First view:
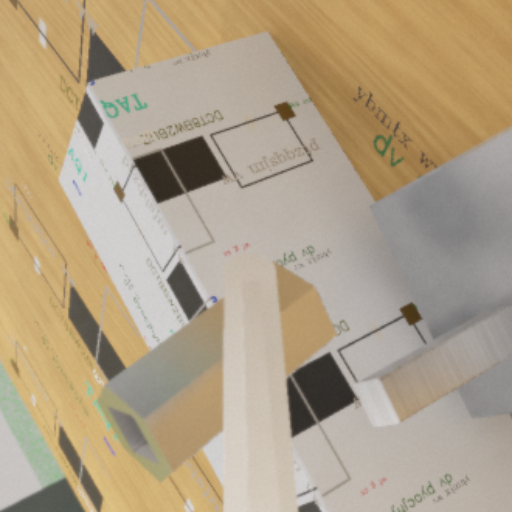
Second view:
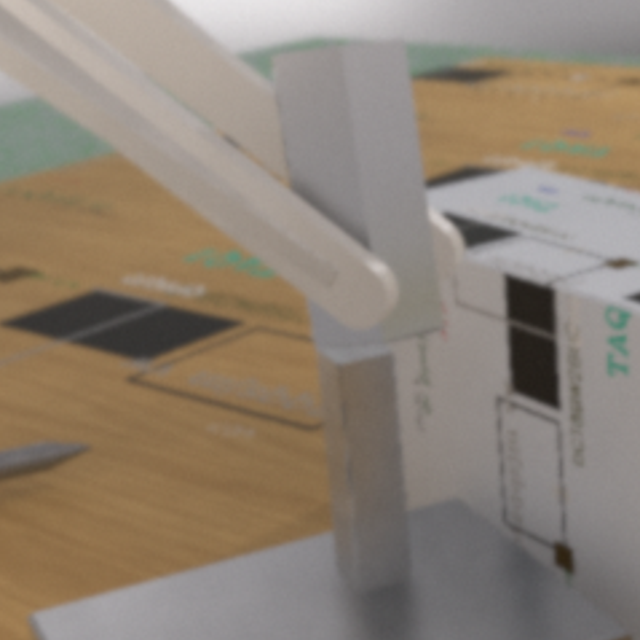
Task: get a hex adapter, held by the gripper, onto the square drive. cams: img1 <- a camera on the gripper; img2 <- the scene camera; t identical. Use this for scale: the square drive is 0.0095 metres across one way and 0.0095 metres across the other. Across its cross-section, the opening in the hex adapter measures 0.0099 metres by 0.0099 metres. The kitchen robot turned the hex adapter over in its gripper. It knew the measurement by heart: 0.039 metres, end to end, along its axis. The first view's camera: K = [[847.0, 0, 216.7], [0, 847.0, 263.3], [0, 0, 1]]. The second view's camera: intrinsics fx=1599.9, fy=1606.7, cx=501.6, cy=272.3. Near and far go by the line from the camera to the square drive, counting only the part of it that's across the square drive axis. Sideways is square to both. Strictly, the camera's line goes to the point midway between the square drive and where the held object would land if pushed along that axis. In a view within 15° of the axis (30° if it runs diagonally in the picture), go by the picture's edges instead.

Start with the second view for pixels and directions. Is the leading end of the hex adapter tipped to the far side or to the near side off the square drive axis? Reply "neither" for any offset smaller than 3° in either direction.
Near side
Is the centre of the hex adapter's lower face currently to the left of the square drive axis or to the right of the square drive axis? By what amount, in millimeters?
Right, 3.5 mm
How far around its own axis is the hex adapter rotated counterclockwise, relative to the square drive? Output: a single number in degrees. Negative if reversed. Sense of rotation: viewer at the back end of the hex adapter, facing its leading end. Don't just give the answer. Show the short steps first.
Across its leading end, its midline runs from [313, 343] to [440, 324]
Matched to the square drive, that would run from [317, 346] to [435, 322]
So it's rolled about 18° clockwise
Answer: -18
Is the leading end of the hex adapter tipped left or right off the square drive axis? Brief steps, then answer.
Leading end at [377, 333]
30 mm back along its center line: [346, 117]
If it were straight, that would be at [359, 120]
The difference has a component of 13.0 px left
At about 7.44 px/mm, that's 13.0 / 7.44 = 1.7 mm
Its back end leans asin(1.7 / 30) = 3° that way, so its leading end points right
Answer: Right
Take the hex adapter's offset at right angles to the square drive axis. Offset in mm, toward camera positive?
24.3 mm
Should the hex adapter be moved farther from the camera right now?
Yes
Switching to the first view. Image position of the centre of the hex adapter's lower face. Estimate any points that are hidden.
[296, 306]
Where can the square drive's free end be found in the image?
[376, 403]
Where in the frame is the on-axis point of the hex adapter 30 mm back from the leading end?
[175, 401]
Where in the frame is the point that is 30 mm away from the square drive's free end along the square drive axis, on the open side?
[254, 473]
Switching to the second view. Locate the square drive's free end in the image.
[354, 350]
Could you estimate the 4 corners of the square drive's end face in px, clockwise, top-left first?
[314, 348], [370, 335], [395, 352], [337, 364]
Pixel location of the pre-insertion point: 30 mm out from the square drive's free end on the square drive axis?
[338, 159]
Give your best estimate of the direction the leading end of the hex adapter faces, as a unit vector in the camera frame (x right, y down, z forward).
[0.13, 0.98, 0.12]
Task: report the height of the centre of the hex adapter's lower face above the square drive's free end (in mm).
10.4 mm
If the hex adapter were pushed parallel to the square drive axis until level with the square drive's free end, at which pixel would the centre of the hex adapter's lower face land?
[383, 404]
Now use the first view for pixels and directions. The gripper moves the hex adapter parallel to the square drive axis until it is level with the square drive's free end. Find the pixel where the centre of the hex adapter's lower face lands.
[338, 286]
